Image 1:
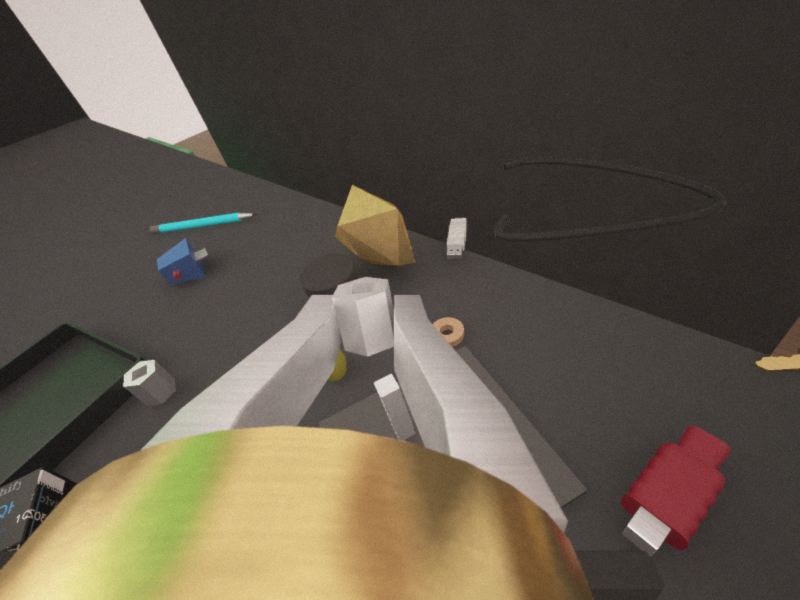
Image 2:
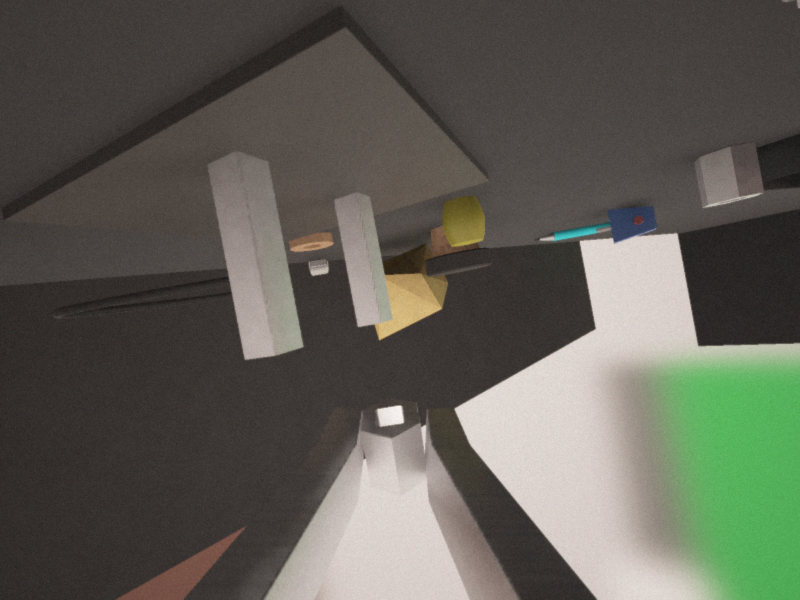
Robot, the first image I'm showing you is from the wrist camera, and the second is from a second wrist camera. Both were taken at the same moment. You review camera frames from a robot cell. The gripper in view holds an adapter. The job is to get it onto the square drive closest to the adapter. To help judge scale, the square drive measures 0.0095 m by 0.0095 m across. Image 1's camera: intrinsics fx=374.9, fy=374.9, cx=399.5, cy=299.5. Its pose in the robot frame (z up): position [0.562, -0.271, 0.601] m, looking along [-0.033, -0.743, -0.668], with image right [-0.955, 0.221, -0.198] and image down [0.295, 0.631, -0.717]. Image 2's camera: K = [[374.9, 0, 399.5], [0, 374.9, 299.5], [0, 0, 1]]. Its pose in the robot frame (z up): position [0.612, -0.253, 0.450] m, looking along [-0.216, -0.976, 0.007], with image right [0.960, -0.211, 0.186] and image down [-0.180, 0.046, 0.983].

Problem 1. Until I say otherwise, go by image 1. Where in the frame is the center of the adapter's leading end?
[371, 341]
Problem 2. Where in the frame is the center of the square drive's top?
[386, 385]
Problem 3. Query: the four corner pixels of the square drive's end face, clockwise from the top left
[373, 382], [391, 373], [399, 388], [381, 397]
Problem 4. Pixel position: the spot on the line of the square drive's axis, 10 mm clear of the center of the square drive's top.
[381, 372]
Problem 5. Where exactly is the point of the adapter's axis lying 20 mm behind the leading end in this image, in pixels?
[362, 296]
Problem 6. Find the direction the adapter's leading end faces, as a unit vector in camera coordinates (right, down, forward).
[0.15, 0.90, 0.41]
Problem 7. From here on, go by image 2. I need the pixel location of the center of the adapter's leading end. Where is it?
[389, 415]
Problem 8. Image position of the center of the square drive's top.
[375, 323]
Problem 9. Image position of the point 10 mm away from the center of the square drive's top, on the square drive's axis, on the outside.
[381, 351]
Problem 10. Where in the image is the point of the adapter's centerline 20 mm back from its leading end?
[397, 462]
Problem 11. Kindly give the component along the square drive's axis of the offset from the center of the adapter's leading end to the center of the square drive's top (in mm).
32.4 mm
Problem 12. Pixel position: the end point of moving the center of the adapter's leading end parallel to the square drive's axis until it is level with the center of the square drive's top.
[372, 323]
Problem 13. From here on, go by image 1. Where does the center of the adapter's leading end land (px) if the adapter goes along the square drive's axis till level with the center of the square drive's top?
[389, 385]
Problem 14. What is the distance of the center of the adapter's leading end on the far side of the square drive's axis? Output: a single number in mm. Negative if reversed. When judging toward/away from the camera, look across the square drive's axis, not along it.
-0.8
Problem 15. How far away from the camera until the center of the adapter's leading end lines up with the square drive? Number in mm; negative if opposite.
0.8
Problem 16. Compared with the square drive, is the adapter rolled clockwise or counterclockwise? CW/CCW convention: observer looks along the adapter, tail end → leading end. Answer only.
Clockwise
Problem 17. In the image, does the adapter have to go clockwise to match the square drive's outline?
No.
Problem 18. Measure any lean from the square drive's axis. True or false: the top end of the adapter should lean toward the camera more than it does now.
True
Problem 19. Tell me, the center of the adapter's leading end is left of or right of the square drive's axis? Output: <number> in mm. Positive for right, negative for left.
1.0
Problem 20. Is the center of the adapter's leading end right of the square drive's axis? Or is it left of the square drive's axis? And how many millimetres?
Right, 1.0 mm
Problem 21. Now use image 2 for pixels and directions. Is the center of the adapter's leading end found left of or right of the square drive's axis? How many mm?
Left, 1.3 mm
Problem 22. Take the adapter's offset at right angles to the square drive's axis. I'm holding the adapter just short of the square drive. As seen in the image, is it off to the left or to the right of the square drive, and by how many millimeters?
To the left, 1.3 mm
